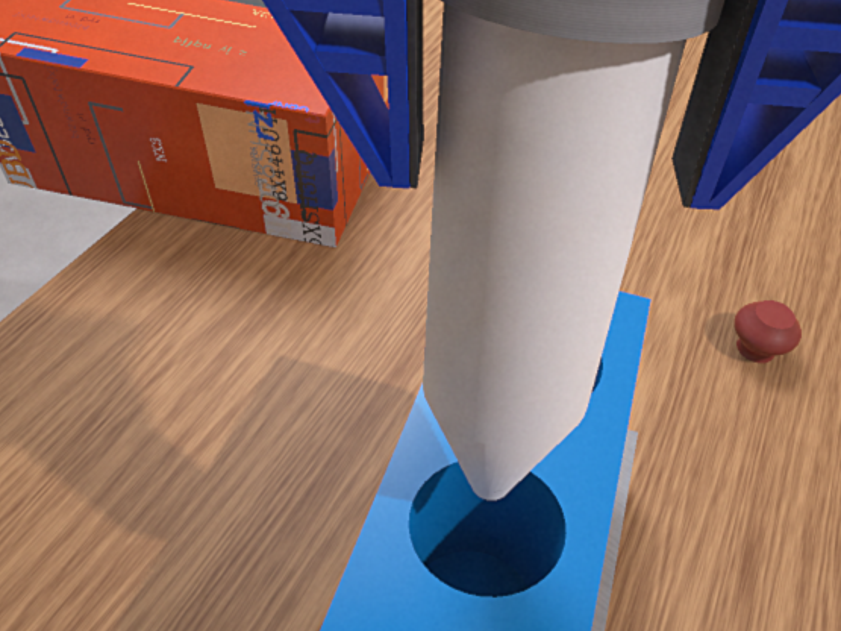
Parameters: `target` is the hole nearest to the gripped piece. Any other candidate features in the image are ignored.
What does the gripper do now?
Swing the gripped piece's rear end 9° nearer to the camera, pivoting on its tip. Move the gripped piece 1.8 mm nearer to the camera. Then slide it straight in.
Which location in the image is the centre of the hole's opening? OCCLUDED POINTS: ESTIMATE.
(488, 523)
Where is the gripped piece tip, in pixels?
(490, 485)
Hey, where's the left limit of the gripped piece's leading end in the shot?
(472, 482)
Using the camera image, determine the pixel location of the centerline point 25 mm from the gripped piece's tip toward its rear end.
(508, 368)
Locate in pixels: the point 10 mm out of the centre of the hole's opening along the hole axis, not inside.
(494, 492)
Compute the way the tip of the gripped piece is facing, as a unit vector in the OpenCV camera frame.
[-0.10, 0.70, 0.71]
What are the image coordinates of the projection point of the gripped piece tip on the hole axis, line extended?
(493, 496)
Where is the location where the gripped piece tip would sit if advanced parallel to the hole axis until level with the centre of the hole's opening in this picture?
(484, 513)
